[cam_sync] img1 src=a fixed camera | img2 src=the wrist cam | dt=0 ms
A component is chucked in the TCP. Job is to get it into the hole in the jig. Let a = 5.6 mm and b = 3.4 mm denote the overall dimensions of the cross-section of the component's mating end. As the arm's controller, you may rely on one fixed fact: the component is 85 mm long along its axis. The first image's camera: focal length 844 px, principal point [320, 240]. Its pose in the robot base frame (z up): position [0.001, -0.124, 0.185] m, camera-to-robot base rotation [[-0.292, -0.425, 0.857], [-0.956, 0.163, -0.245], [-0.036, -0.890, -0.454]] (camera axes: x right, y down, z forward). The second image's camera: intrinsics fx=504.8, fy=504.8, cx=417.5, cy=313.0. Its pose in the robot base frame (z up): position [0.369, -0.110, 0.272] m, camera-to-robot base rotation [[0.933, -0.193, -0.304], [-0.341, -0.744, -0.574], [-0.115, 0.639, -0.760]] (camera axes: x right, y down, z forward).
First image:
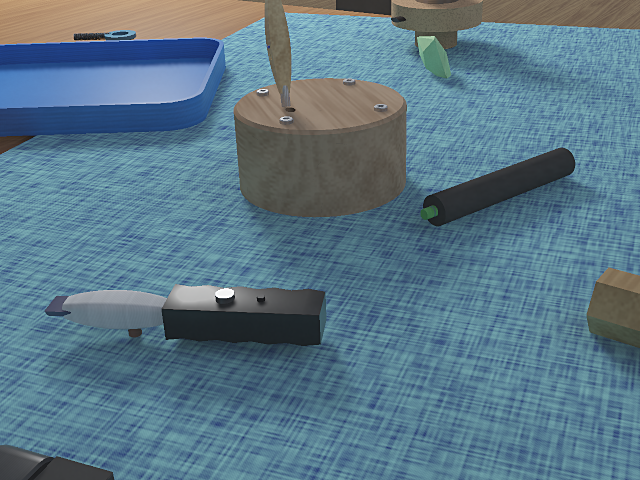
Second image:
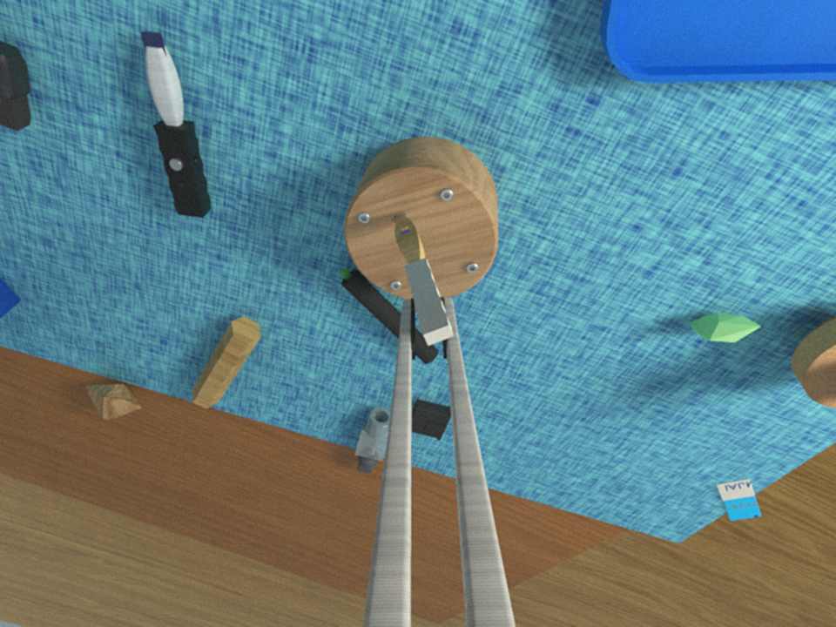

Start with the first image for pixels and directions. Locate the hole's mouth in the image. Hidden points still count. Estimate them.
[290, 109]
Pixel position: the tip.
[286, 106]
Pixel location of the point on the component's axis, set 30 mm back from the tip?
[276, 27]
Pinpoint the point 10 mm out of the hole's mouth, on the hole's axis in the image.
[288, 84]
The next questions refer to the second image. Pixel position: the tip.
[401, 216]
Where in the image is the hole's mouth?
[398, 219]
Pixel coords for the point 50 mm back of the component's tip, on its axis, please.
[419, 274]
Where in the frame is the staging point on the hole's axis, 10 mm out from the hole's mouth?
[394, 231]
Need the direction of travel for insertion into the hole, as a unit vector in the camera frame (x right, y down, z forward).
[0.12, -0.64, 0.76]
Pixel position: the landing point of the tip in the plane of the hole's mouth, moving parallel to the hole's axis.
[401, 215]
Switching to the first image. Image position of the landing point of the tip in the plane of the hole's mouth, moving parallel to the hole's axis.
[286, 108]
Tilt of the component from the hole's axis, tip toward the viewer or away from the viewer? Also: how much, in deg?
Toward, 16 deg
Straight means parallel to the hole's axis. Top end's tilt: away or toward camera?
away
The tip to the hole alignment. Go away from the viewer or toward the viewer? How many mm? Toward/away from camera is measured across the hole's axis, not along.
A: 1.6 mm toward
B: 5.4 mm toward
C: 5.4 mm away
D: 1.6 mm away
A
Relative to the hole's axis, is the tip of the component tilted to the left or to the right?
Right
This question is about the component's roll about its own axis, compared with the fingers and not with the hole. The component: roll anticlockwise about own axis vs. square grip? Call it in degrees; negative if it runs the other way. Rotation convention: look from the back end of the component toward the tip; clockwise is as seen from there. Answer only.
18
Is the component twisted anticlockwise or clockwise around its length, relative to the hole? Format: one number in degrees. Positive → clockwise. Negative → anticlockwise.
1
